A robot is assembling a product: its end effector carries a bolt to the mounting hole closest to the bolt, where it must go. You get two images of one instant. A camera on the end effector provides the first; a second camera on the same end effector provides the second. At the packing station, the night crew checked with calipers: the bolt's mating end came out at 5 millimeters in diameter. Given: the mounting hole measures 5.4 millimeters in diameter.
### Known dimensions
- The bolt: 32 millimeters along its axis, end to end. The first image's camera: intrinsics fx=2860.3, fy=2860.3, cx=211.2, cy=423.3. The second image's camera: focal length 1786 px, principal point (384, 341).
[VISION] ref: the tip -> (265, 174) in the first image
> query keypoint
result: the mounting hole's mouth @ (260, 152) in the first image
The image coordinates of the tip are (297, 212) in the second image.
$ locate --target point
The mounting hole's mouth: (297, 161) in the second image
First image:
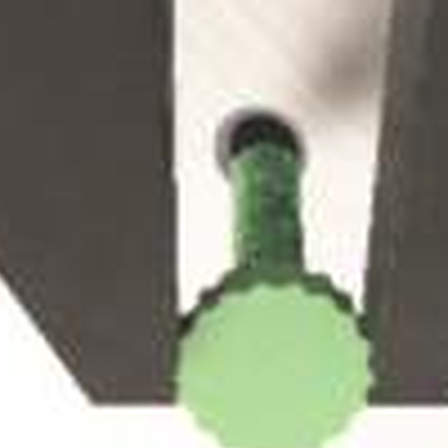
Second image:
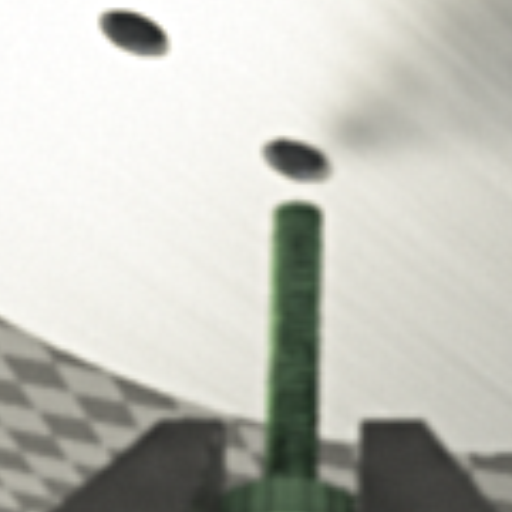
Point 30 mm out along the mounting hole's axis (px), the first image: (138, 308)
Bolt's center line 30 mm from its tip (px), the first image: (273, 362)
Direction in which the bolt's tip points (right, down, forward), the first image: [0.00, -0.45, 0.89]
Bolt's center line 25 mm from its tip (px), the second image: (291, 468)
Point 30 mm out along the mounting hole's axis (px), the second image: (193, 445)
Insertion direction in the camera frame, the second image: [0.27, -0.85, 0.46]
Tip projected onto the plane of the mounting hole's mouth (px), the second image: (315, 163)
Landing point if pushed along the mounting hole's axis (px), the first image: (284, 149)
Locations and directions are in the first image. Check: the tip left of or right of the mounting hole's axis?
Right
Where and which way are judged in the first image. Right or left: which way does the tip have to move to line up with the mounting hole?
Left
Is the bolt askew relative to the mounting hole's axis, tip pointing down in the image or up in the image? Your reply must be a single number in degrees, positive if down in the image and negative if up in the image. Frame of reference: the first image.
-1.9
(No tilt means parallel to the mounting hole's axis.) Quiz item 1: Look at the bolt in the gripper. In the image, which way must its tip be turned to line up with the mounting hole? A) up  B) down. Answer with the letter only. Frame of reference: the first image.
B
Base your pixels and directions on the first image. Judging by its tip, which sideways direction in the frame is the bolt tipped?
Left
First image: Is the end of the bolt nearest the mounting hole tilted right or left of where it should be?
left
